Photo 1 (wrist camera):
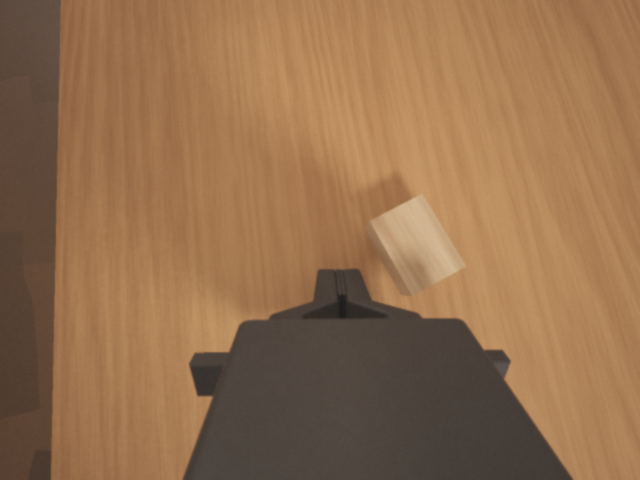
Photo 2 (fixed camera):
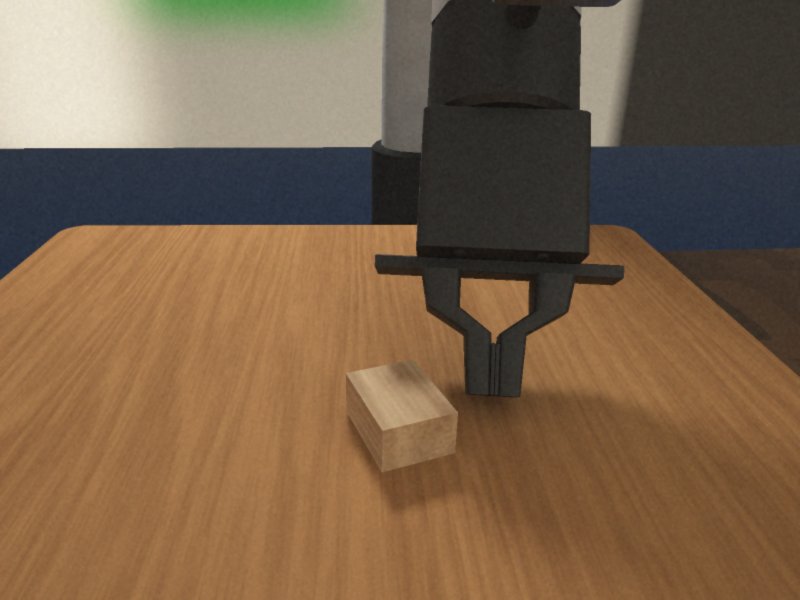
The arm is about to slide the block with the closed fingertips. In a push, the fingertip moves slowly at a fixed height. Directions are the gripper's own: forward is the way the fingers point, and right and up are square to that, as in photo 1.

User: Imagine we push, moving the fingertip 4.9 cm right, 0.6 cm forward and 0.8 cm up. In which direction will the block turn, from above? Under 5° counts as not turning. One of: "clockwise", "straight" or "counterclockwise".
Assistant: counterclockwise

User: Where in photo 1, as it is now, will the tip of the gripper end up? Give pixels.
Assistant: [430, 265]

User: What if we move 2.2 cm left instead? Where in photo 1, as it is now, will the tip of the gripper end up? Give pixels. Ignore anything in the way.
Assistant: [296, 285]
